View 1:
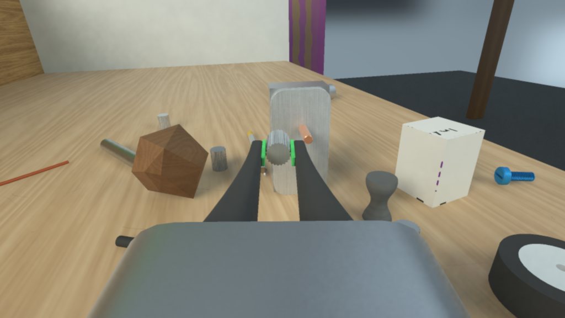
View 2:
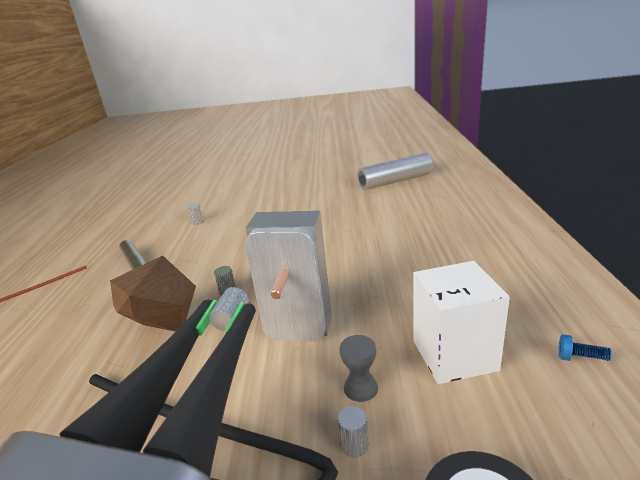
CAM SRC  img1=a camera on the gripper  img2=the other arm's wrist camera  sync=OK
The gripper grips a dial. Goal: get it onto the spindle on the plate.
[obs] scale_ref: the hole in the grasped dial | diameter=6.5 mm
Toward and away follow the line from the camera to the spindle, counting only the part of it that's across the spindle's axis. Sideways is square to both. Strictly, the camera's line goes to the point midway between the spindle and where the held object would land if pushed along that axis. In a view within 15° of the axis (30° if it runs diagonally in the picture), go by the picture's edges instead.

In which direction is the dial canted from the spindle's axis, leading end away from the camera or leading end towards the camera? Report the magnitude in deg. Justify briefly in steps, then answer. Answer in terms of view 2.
If it were straight, the dial would be seen about 42° from end-on
It's seen about 46° from end-on
Its rear end leans 46 - 42 = 4° away from the camera, so its leading end points towards the camera
=> Towards, 4°
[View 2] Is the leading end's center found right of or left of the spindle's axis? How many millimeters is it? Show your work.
Leading end at (236, 296), spindle at (275, 295)
Gap along the axis ≈ 7.3 mm
Pushed straight on, it lands at (240, 289)
Its miss has a component of 34.0 px left
Scale that way ≈ 1.7 px/mm
Offset = 34.0 / 1.7 = 20.0 mm
=> Left, 20.0 mm
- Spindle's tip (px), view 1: (308, 139)
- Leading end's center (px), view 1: (278, 140)
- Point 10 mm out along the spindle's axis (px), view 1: (311, 145)
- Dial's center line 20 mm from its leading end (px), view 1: (278, 153)
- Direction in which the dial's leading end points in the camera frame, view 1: [-0.02, -0.45, 0.89]
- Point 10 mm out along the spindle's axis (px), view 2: (270, 305)
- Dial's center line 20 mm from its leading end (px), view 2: (221, 320)
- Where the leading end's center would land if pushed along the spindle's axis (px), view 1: (277, 136)
